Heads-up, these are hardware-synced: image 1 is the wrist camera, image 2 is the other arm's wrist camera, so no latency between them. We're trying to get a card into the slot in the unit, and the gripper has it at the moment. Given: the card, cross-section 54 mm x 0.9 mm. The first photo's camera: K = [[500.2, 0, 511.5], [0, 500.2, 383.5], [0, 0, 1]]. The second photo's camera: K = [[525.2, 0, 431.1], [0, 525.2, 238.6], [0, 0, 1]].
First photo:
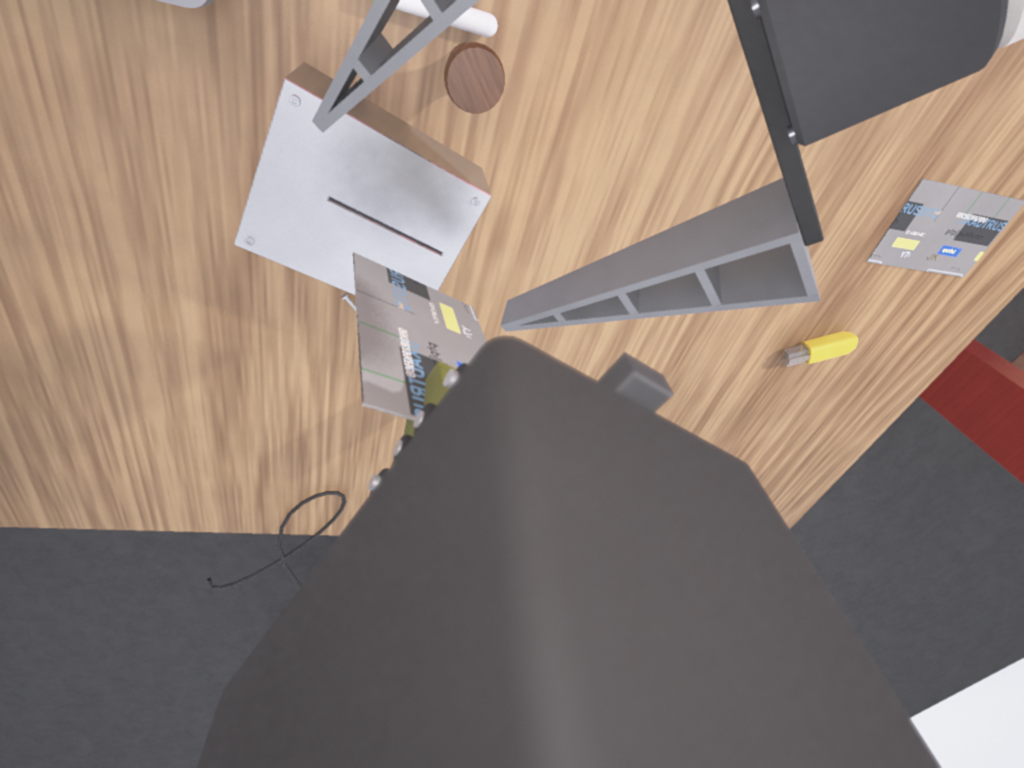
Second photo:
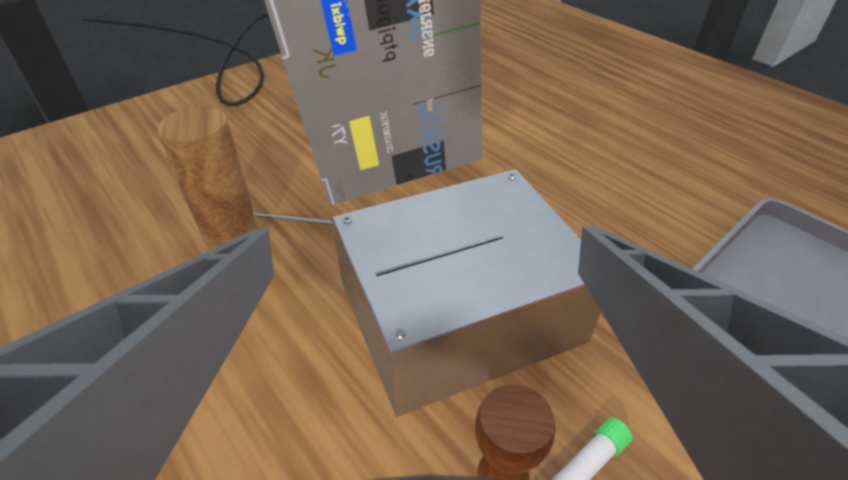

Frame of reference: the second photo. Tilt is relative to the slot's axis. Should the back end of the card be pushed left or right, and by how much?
Right, 5°

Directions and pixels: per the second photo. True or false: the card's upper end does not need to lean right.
false

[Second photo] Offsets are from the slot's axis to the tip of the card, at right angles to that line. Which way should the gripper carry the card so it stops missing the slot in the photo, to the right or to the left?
It should carry it to the right.

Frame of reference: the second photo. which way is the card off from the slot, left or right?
left

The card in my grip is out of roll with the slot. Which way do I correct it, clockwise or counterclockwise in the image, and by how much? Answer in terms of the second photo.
Counterclockwise, by 3°.

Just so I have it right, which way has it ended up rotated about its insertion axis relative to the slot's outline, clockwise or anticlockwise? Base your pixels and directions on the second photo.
Clockwise

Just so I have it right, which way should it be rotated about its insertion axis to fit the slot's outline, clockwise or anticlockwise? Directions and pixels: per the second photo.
Anticlockwise

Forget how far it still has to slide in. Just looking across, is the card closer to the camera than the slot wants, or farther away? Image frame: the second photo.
closer

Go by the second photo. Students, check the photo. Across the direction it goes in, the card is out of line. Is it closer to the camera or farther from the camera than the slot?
Closer

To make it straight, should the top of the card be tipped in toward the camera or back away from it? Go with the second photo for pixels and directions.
It should be tipped 4 degrees back away from the camera.

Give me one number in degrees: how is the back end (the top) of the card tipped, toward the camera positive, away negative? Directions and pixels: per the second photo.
+4°
